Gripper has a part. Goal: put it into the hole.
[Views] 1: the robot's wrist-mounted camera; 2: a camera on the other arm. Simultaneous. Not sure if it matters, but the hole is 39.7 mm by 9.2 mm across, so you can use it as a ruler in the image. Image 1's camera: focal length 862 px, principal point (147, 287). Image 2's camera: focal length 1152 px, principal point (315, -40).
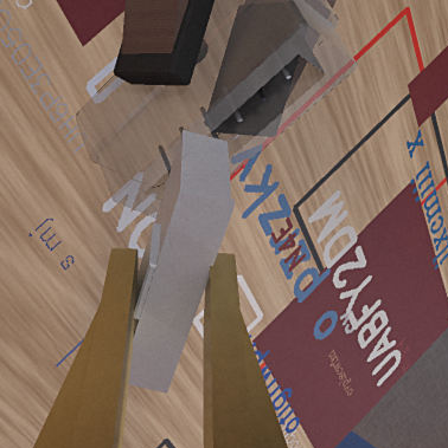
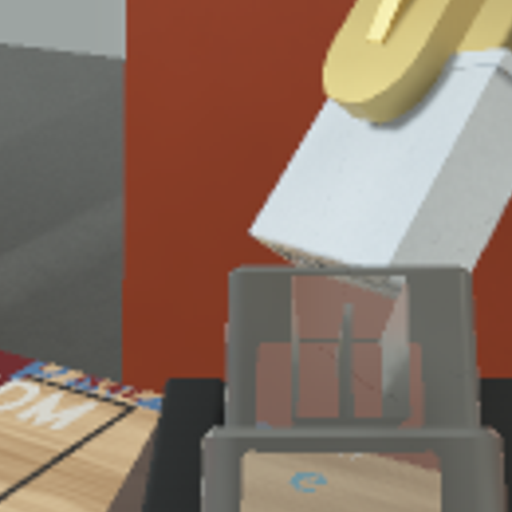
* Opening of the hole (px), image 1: (231, 136)
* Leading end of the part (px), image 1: (176, 224)
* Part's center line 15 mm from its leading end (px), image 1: (174, 265)
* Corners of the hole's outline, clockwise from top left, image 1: (143, 193), (298, 54), (326, 74), (174, 206)
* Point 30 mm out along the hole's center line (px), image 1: (291, 260)
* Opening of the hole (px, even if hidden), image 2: (343, 312)
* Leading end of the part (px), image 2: (334, 270)
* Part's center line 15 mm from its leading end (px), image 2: (398, 157)
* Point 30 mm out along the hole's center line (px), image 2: (340, 23)
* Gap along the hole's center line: 0.0072 m
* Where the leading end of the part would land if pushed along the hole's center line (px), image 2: (335, 336)
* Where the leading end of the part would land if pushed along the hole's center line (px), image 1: (165, 196)

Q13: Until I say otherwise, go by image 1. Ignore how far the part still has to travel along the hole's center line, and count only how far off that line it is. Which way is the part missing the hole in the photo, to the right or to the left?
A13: It's missing it to the left.

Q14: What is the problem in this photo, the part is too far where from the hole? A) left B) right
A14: A

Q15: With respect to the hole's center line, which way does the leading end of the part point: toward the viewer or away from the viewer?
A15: Away

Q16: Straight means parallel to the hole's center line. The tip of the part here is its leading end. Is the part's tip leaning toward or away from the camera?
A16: It's leaning away from the camera.

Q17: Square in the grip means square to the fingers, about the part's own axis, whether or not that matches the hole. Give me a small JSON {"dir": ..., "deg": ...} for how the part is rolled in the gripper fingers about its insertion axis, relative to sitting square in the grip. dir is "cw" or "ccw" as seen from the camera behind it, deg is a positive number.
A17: {"dir": "cw", "deg": 13.0}

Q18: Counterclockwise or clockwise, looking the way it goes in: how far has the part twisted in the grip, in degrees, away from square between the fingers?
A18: clockwise, 13.0 degrees

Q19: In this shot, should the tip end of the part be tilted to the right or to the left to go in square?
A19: It should be tilted to the left.

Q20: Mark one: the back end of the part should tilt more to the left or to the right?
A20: right

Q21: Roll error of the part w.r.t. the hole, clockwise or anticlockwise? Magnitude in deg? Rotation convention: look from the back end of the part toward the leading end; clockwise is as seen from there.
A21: Anticlockwise, 27.8°

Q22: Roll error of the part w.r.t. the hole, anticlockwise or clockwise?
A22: Anticlockwise

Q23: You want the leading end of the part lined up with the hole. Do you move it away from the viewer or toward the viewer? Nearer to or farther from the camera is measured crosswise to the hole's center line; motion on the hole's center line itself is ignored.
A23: Toward

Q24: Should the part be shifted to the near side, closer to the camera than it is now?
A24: Yes
